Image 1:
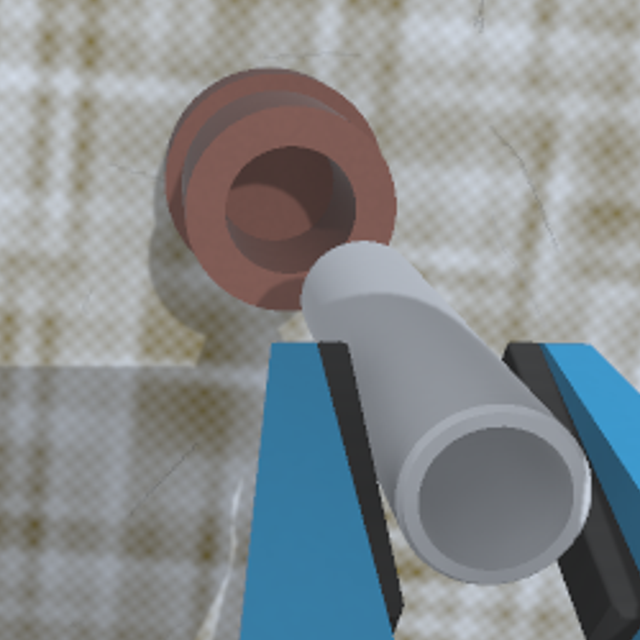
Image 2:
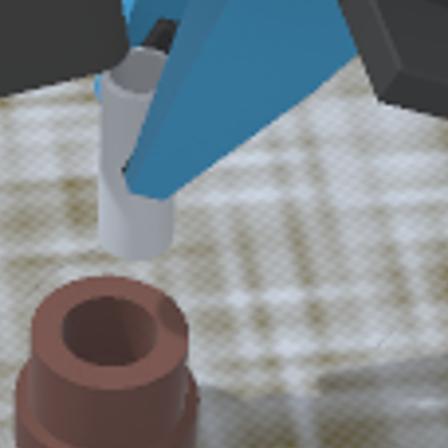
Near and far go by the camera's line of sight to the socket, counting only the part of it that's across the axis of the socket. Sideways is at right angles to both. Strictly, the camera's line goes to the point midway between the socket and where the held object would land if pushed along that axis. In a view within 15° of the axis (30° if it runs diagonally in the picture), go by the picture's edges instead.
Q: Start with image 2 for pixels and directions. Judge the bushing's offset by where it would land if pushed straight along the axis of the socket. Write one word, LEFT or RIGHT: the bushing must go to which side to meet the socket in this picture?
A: LEFT

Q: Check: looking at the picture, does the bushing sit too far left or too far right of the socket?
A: Too far right

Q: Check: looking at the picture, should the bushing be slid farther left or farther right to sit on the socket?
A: Farther left

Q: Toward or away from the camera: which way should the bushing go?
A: Toward the camera

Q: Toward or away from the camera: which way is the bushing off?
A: Away from the camera
